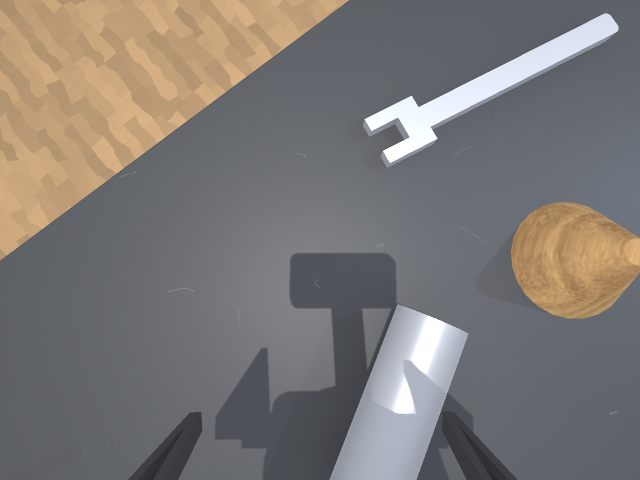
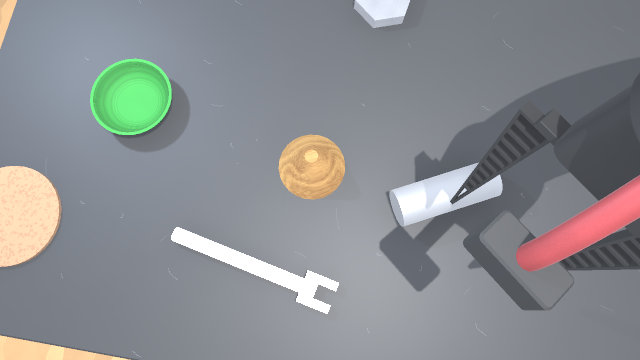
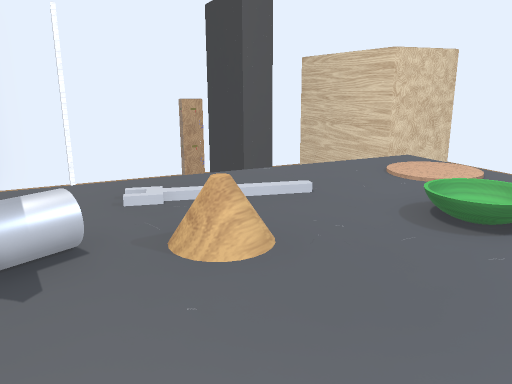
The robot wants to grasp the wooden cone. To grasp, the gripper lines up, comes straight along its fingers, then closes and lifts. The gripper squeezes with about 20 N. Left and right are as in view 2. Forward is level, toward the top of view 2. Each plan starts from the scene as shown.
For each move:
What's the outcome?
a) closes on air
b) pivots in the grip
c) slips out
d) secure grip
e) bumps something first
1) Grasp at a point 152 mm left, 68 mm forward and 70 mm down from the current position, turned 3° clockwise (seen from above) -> a
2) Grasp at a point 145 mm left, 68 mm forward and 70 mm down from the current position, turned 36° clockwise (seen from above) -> c
